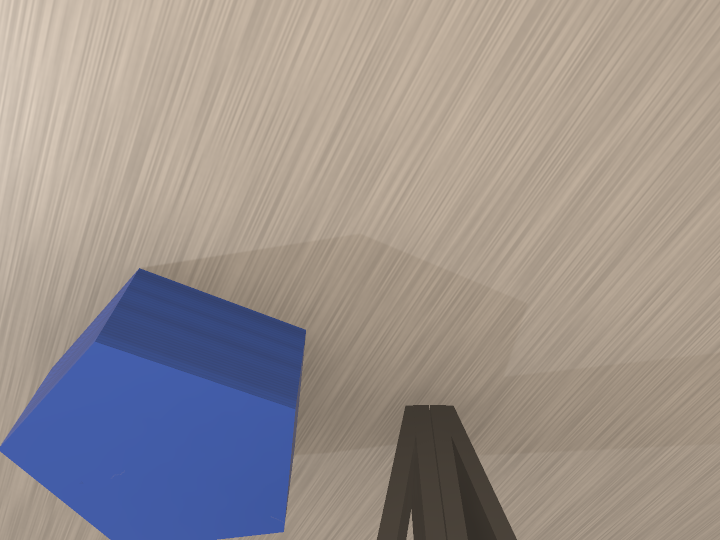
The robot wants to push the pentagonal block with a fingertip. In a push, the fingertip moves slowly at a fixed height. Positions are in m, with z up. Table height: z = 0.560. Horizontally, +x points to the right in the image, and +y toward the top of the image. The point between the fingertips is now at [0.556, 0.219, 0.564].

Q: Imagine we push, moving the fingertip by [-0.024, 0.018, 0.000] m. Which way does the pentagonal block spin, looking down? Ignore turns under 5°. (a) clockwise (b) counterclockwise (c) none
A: b
